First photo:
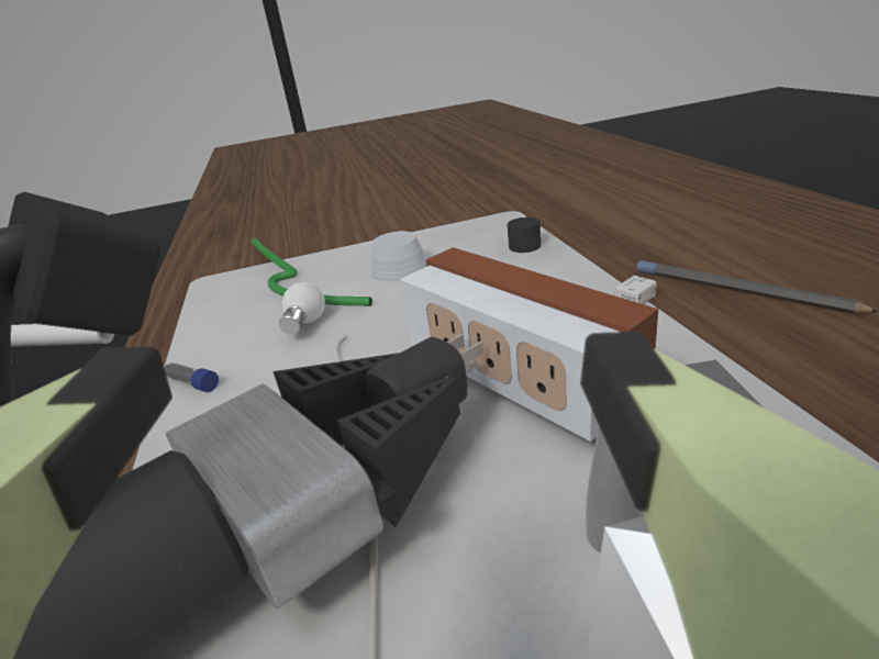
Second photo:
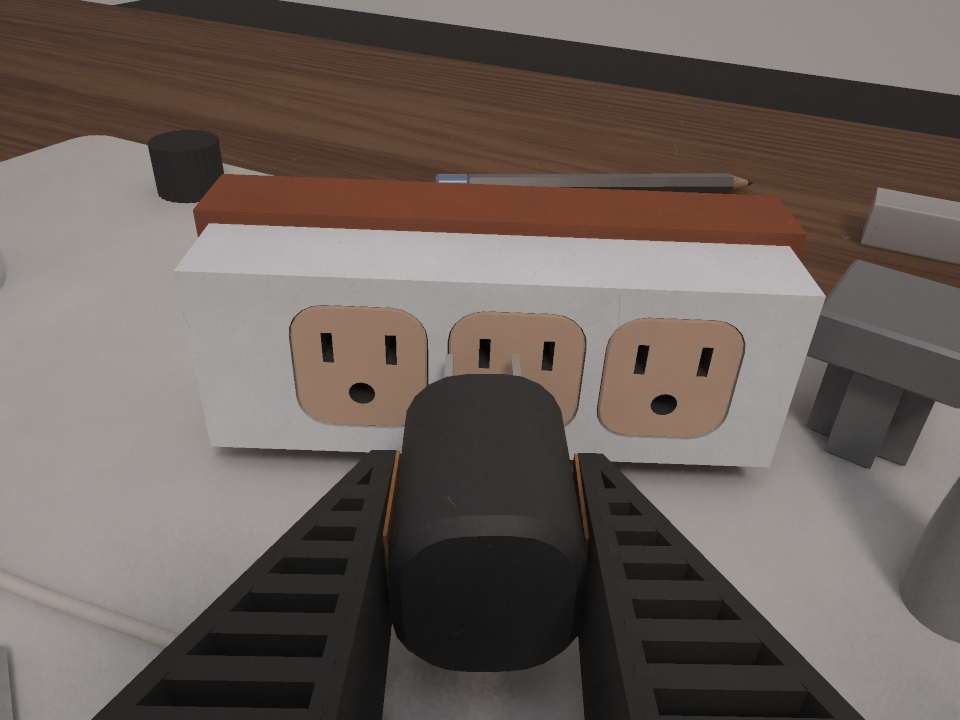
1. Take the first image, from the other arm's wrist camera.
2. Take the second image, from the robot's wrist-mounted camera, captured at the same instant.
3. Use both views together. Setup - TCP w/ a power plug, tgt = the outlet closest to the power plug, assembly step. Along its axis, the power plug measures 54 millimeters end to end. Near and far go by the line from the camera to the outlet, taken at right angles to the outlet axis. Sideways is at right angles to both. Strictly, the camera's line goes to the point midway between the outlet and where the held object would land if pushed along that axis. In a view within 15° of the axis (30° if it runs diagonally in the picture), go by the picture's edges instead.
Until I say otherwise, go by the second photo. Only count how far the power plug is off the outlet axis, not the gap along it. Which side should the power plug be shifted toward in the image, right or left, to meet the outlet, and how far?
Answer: Right, 6.6 mm

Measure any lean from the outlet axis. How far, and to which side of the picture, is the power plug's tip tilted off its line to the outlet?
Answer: 2° to the left

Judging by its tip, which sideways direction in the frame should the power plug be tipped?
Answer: Right

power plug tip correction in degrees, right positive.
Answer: 2

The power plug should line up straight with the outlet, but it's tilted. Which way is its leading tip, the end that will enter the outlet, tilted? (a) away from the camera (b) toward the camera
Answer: a

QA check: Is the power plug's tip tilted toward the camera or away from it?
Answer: The tip is tilted 2° away from the camera.

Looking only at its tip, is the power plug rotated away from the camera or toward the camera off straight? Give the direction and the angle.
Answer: Away from the camera, 2°

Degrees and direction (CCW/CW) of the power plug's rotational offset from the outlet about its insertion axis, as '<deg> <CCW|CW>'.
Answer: 2 CCW

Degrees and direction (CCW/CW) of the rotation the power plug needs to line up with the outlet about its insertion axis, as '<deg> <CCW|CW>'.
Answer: 2 CW

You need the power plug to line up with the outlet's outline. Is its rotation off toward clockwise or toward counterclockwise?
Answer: It's off toward counterclockwise.
